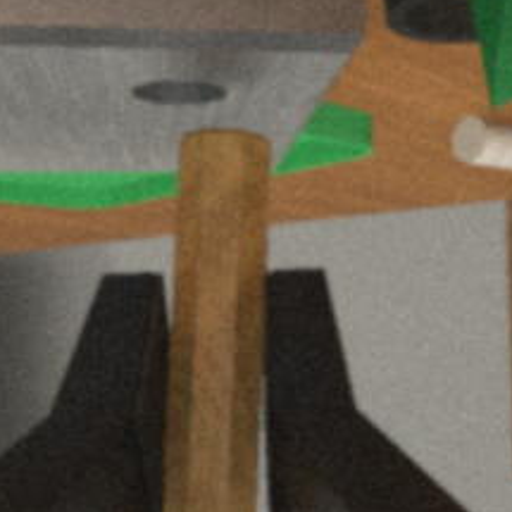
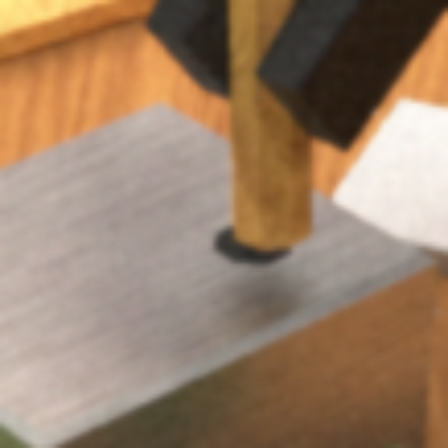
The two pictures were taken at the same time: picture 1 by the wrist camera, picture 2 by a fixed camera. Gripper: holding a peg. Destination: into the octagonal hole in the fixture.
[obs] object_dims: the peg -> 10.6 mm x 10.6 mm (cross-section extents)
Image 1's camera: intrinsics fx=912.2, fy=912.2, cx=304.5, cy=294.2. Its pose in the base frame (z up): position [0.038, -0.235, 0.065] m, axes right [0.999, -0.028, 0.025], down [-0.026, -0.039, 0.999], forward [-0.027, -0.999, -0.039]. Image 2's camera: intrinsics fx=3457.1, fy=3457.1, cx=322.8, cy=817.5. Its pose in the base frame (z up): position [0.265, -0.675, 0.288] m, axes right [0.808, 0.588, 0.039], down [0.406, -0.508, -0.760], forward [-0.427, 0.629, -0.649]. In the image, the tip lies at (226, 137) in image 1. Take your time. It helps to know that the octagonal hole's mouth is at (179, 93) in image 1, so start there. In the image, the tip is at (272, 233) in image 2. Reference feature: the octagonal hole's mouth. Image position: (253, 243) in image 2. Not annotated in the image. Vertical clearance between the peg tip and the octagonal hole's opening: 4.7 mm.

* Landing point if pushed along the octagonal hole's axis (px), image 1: (225, 97)

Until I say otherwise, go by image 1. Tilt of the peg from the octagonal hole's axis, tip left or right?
Right

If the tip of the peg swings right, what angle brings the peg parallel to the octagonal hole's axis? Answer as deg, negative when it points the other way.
-4

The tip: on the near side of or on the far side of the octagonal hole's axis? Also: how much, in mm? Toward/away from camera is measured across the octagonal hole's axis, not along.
Far side, 1.9 mm

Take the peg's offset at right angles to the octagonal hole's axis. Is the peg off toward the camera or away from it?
away
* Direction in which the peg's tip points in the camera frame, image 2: [0.00, 0.79, 0.61]
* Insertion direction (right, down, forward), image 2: [-0.04, 0.76, 0.65]
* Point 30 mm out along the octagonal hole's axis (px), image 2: (259, 47)
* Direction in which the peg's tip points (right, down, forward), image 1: [0.04, -1.00, 0.05]
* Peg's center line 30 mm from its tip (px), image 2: (269, 28)
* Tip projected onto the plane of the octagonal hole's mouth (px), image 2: (271, 263)
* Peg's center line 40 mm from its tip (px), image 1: (212, 477)
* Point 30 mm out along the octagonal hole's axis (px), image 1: (184, 352)

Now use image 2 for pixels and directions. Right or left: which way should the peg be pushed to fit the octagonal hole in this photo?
It should be pushed to the left.

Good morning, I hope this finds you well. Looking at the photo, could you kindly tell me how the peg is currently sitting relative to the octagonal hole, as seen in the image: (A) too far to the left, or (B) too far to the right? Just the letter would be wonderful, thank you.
B
